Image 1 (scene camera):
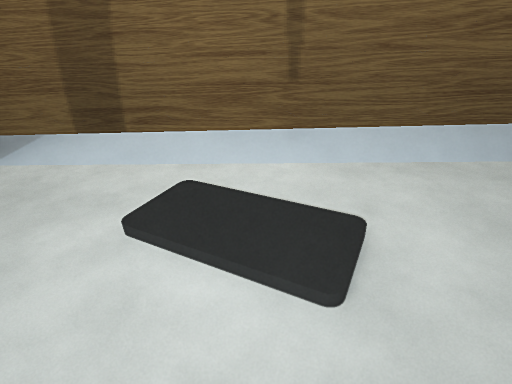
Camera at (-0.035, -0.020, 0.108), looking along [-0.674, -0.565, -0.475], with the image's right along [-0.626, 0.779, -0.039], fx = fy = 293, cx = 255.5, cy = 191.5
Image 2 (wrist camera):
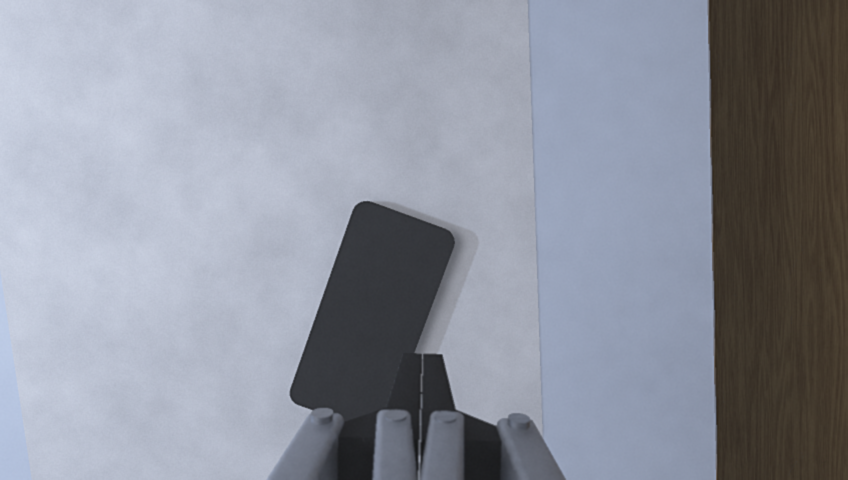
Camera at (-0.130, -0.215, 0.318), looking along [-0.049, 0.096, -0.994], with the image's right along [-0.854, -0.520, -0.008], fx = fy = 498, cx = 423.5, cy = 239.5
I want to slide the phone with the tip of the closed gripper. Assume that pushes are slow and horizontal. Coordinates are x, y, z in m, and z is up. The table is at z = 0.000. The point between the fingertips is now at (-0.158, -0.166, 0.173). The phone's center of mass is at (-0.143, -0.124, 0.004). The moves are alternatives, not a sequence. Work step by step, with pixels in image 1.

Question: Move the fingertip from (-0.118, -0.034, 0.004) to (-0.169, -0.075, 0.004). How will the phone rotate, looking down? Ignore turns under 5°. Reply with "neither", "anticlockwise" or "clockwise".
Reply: Center of mass: (240, 225)
Path: (370, 334) to (331, 233)
Looking along the push, its line passes 0.054 m right of the center of mass.
Pushing on the right turns it counterclockwise.
Answer: anticlockwise

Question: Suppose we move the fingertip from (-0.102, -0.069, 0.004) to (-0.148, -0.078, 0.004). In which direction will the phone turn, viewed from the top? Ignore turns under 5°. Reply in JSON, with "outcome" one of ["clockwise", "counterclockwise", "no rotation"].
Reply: Center of mass: (240, 225)
Path: (274, 317) to (310, 250)
Looking along the push, its line passes 0.046 m right of the center of mass.
Pushing on the right turns it counterclockwise.
Answer: {"outcome": "counterclockwise"}

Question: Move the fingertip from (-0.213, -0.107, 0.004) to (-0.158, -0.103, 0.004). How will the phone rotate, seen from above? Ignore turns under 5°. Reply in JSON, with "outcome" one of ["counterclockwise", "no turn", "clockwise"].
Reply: Center of mass: (240, 225)
Path: (319, 189) to (281, 226)
Looking along the push, its line passes 0.022 m left of the center of mass.
Pushing on the left turns it clockwise.
Answer: {"outcome": "clockwise"}

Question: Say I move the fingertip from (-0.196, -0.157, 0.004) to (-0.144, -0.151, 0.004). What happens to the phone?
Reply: Center of mass: (240, 225)
Path: (252, 180) to (211, 211)
Looking along the push, its line passes 0.026 m right of the center of mass.
Pushing on the right turns it counterclockwise.
Answer: It slides, and turns counterclockwise by about 20° (seen from above).

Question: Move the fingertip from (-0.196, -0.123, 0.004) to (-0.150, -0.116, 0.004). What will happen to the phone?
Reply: Center of mass: (240, 225)
Path: (287, 192) to (257, 225)
Looking along the push, its line passes 0.009 m left of the center of mass.
Pushing on the left turns it clockwise.
Answer: It slides, and turns clockwise by about 10° (seen from above).
